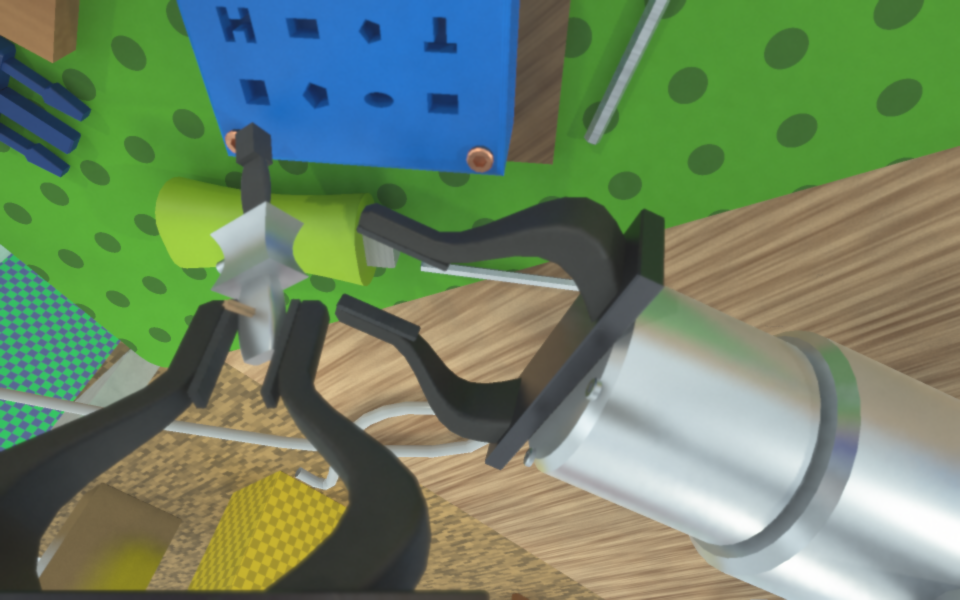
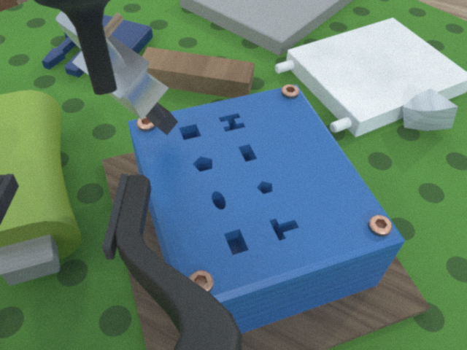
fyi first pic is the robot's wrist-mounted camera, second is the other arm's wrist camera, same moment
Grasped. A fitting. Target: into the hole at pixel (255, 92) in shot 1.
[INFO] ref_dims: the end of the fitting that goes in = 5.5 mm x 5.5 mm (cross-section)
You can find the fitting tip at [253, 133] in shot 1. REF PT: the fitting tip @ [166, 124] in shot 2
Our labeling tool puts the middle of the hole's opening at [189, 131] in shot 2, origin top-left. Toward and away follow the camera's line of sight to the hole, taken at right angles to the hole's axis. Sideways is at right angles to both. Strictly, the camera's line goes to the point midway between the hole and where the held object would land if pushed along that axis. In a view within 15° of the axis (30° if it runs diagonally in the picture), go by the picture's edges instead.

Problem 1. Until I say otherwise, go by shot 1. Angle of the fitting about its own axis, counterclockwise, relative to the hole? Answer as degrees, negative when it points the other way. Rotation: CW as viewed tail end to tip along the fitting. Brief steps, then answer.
Across its tip, its midline runs from [243, 126] to [262, 139]
Matched to the hole, that would run from [249, 124] to [257, 141]
So it's rolled about 29° counterclockwise
Answer: 29
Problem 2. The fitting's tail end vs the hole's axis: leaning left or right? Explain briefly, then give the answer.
Tip at [253, 133]
50 mm back along its center line: [262, 327]
If it were straight, that would be at [130, 274]
The difference has a component of 137.0 px right
At about 5.88 px/mm, that's 137.0 / 5.88 = 23.3 mm
Its tail end leans asin(23.3 / 50) = 28° that way, so its tip points left
Answer: right
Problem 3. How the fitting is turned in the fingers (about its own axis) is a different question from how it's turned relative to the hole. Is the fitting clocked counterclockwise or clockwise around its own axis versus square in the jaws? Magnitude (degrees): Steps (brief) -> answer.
Across its tip, its midline runs from [243, 126] to [262, 139]
Square in the fingers, that would run from [248, 125] to [257, 141]
So it's rolled about 28° counterclockwise
Answer: 28° counterclockwise
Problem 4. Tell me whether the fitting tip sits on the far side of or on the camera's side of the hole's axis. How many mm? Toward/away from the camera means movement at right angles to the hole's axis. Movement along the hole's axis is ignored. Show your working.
Shot 1: tip at [253, 133], hole at [255, 92]
Shot 2: tip at [166, 124], hole at [189, 131]
Let g be the gap along the axis, d the offset away from shot 1's camera, and s the offset to the right in shot 1
s ≈ 5.4 mm
In shot 1 it looks 7.2 mm out along the axis: 0.59 g + 0.81 d - 0.03 s = 7.2
In shot 2 it looks -7.1 mm across the axis (right is positive): -0.82 d - 0.57 s = -7.1
Solving: g = 5.7 mm, d = 4.9 mm
Answer: 4.9 mm to the far side
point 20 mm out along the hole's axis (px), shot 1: [214, 133]
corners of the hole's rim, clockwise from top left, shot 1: [239, 78], [264, 80], [270, 105], [246, 104]
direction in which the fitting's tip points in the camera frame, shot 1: [-0.21, -0.88, 0.43]
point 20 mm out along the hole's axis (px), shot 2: [186, 83]
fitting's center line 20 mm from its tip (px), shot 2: [143, 98]
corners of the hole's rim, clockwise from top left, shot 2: [178, 127], [196, 123], [201, 136], [183, 140]
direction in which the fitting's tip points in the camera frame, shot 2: [0.18, 0.24, 0.95]
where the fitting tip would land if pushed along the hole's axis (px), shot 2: [168, 136]
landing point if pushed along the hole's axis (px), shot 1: [263, 122]
